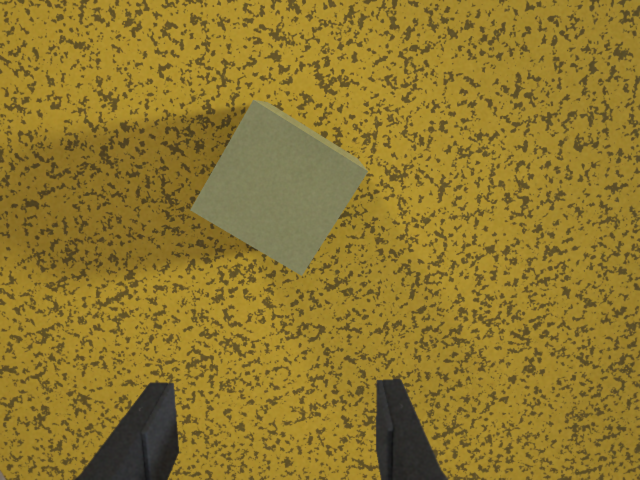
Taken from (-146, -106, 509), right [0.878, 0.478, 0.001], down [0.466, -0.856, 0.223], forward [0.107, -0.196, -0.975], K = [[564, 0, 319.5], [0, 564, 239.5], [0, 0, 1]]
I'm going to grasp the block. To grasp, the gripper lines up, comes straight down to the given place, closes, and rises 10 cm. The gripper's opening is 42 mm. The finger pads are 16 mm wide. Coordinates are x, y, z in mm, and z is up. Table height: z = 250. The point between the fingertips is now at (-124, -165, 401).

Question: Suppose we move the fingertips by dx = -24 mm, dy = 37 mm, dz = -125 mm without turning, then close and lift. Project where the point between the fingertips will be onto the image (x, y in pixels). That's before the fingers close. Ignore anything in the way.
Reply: (290, 156)

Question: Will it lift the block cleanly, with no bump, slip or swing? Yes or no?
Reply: No

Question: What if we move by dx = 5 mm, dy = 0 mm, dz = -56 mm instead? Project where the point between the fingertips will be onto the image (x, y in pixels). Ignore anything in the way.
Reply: (305, 327)

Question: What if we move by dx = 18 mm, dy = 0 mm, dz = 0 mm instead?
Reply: (349, 451)

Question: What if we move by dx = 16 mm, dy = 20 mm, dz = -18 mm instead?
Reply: (381, 338)

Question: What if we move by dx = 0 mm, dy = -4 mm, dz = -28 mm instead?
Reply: (277, 369)

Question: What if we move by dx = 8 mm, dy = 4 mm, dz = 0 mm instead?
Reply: (317, 414)

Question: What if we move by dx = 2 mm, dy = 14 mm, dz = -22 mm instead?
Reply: (317, 326)

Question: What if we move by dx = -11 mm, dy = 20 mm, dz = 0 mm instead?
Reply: (275, 314)
